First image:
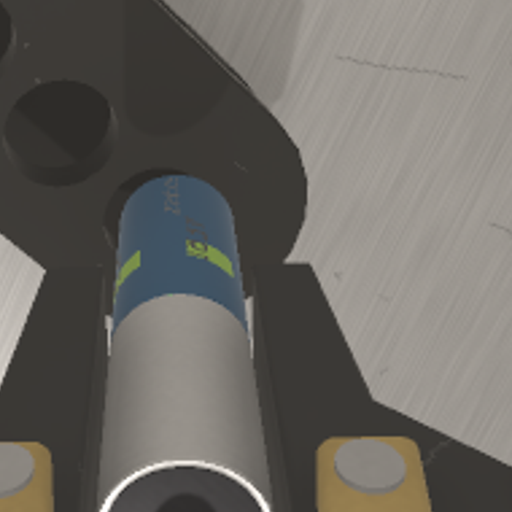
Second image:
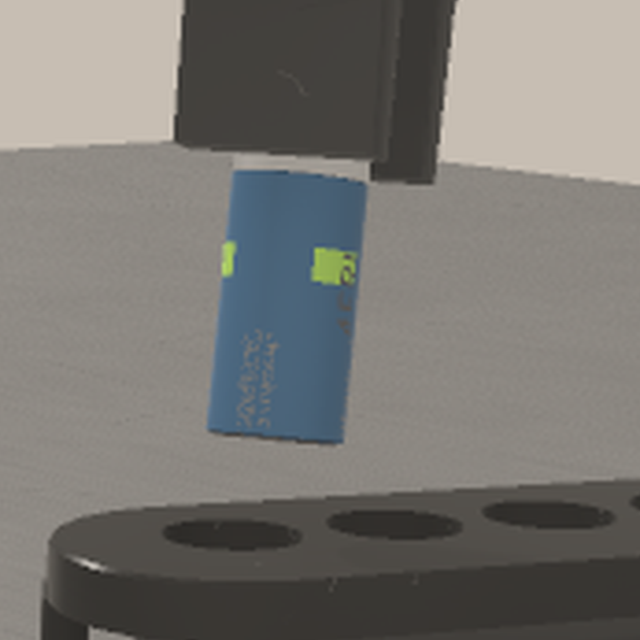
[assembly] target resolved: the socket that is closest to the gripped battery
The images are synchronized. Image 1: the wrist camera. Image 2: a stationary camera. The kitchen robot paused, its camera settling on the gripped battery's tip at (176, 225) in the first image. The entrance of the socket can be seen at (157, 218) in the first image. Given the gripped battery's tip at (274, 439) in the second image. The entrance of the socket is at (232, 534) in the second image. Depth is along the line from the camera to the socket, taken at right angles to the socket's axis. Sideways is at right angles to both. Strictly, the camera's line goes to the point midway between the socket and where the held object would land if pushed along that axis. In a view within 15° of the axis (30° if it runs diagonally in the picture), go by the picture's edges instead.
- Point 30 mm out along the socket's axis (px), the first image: (213, 347)
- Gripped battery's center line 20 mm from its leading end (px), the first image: (179, 316)
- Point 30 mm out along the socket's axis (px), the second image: (243, 244)
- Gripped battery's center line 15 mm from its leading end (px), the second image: (289, 293)
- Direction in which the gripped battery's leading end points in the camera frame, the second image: [-0.09, 0.98, -0.17]
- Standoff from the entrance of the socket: 10.3 mm
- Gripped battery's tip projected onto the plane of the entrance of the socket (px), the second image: (270, 539)
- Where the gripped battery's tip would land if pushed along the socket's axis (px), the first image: (160, 189)
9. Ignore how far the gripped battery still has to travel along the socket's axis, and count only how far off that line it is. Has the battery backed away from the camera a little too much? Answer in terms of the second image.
No
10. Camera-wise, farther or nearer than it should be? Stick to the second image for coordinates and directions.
Nearer
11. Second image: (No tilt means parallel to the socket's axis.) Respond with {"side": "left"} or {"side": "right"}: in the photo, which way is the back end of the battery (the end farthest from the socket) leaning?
{"side": "right"}
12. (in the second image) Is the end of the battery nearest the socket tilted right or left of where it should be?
left
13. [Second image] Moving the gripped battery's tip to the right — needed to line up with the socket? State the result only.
No
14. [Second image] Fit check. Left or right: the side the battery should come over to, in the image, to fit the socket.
Left
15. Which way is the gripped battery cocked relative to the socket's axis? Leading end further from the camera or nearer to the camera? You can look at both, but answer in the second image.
Nearer
